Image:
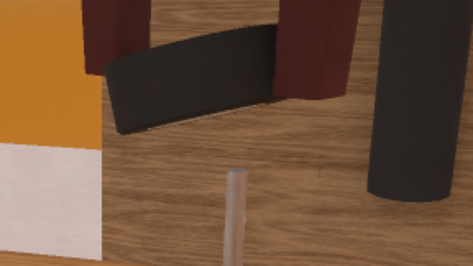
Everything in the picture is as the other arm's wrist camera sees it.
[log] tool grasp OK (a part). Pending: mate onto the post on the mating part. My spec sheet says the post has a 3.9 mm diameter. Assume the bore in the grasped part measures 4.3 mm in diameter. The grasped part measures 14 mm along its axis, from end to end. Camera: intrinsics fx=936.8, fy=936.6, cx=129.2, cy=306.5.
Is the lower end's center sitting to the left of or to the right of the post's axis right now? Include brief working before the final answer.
Lower end at [206, 116], post at [237, 170]
Gap along the axis ≈ 7.9 mm
Pushed straight on, it lands at [205, 155]
Its miss has a component of 32.7 px to the left
Scale that way ≈ 5.09 px/mm
Offset = 32.7 / 5.09 = 6.4 mm
Final answer: left
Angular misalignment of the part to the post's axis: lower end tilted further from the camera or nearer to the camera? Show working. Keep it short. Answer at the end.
If it were straight, the part would be seen about 81° from end-on
It's seen about 91° from end-on
Its top leans 91 - 81 = 10° further from the camera, so its lower end points nearer to the camera
Final answer: nearer
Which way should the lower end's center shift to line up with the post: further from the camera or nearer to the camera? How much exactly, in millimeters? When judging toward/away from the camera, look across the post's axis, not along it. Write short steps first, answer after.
Lower end at [206, 116], post at [237, 170]
Gap along the axis ≈ 7.9 mm
Pushed straight on, it lands at [205, 155]
Its miss has a component of 13.3 px further from the camera
Scale that way ≈ 1.07 px/mm
Offset = 13.3 / 1.07 = 12.4 mm
Final answer: nearer, 12.4 mm
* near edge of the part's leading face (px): [200, 115]
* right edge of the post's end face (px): [247, 170]
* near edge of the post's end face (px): [237, 172]
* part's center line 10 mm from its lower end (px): [196, 66]
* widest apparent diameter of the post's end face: 21 px
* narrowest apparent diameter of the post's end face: 4 px
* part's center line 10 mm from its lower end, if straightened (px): [208, 65]
